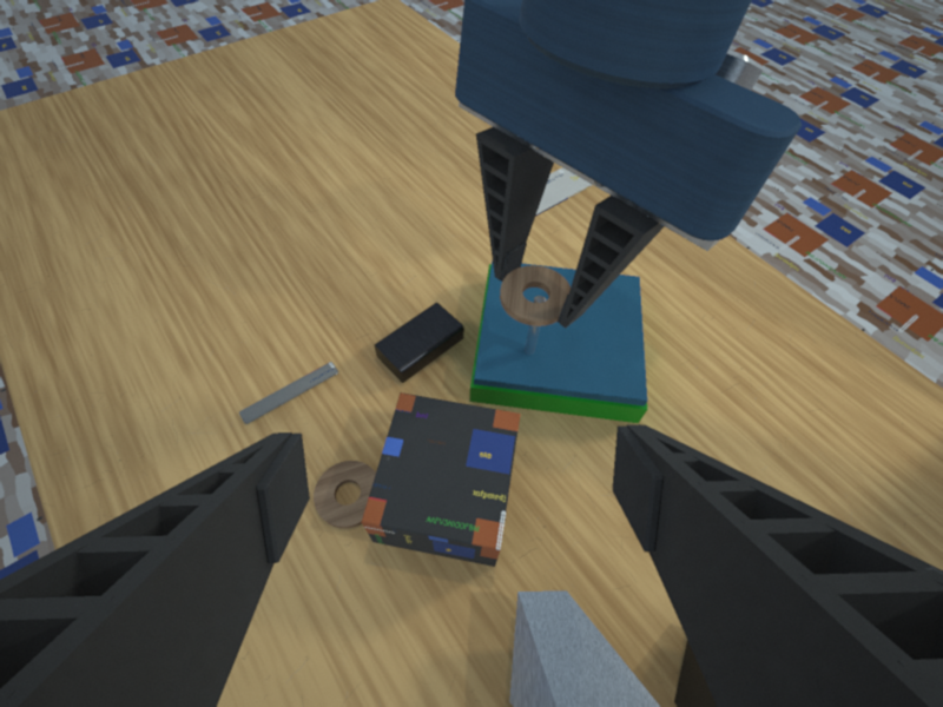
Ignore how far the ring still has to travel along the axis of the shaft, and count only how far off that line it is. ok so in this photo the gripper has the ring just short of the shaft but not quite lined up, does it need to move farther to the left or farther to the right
farther to the right
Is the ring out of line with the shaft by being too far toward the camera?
Yes
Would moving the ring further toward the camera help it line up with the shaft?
No
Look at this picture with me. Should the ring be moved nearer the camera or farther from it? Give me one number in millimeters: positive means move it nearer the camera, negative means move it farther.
-1.6 mm
